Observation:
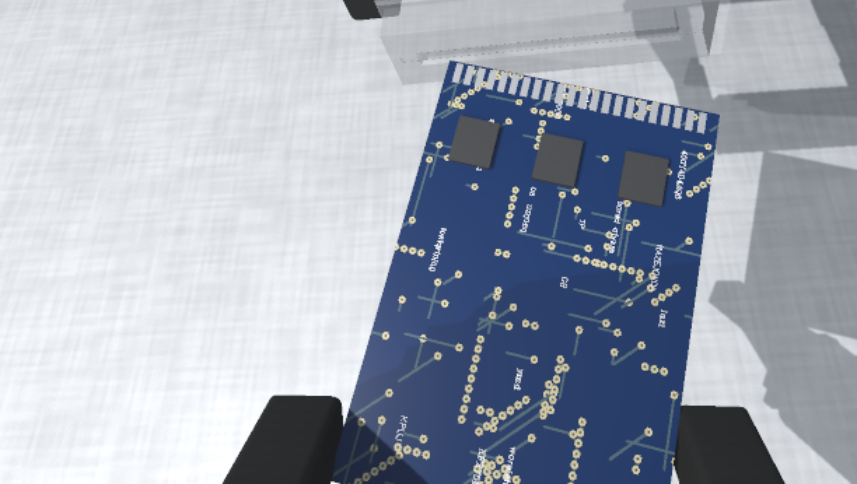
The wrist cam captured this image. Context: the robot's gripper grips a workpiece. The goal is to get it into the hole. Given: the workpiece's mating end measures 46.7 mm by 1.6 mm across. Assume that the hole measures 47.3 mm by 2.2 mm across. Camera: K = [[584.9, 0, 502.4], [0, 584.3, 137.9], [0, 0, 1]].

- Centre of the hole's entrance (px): (546, 46)
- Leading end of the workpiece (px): (581, 87)
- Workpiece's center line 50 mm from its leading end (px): (516, 394)
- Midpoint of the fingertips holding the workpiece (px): (506, 425)
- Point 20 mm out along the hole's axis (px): (550, 137)
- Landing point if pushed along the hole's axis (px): (577, 42)
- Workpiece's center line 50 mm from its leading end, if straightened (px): (605, 402)

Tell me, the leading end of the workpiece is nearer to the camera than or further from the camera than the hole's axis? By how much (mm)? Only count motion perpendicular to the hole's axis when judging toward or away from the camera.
Nearer, 0.5 mm

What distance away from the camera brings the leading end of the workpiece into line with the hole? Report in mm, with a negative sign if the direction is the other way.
0.5

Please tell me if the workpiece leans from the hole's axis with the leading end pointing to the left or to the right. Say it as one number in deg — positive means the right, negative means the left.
14

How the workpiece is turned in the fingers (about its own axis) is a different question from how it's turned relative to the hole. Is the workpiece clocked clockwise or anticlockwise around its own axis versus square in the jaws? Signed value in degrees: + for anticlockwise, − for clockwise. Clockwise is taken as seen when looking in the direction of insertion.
2

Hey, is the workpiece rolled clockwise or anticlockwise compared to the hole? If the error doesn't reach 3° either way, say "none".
Clockwise

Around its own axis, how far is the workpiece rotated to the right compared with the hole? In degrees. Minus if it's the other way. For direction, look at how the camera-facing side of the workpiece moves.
9

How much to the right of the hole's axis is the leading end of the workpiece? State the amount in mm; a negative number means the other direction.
5.7

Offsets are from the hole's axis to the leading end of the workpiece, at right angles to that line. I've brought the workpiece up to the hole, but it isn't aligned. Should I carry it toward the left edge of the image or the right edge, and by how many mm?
The left edge, 5.7 mm

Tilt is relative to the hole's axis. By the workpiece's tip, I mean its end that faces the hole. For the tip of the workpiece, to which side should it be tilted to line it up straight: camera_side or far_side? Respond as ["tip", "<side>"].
["tip", "far_side"]
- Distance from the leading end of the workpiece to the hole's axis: 5.7 mm
